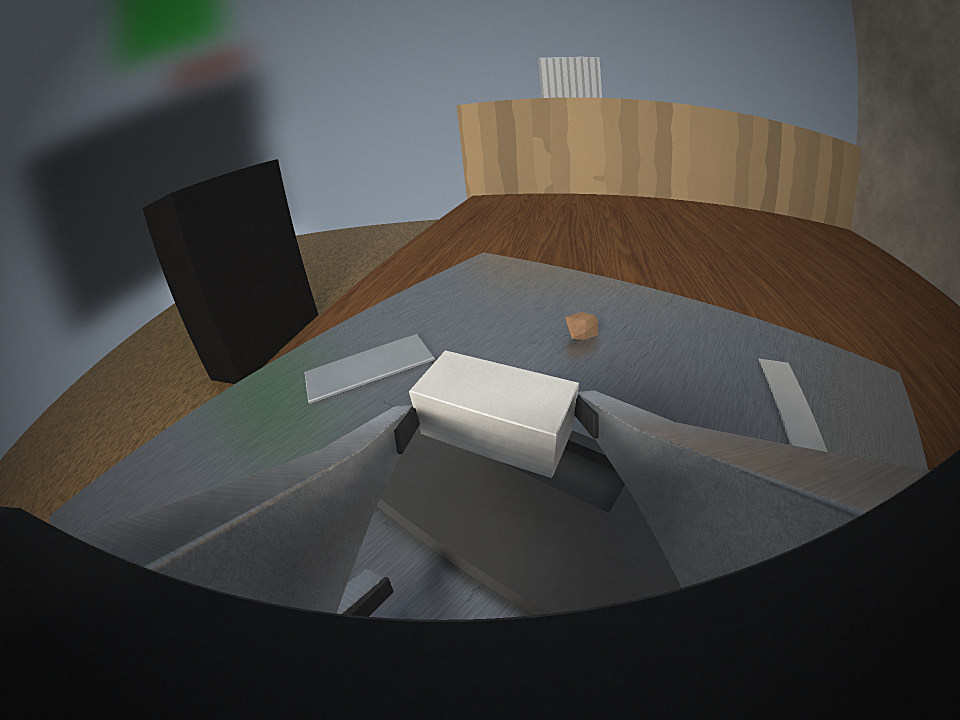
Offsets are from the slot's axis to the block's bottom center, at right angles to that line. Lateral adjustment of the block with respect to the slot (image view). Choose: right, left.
Right
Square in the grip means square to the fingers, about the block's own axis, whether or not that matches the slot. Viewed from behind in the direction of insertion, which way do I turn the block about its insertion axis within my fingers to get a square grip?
Anticlockwise
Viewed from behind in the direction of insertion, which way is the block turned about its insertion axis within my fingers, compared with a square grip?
Clockwise
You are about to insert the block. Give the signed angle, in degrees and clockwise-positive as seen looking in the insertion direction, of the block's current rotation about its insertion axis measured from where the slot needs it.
-11°
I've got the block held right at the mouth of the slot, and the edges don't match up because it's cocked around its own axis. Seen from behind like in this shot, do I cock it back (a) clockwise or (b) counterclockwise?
a
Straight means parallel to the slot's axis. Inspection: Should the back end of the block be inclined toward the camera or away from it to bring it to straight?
The back end should be inclined 4° away from the camera.
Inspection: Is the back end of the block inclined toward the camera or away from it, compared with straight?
The back end is inclined 4° toward the camera.
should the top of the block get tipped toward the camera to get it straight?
no
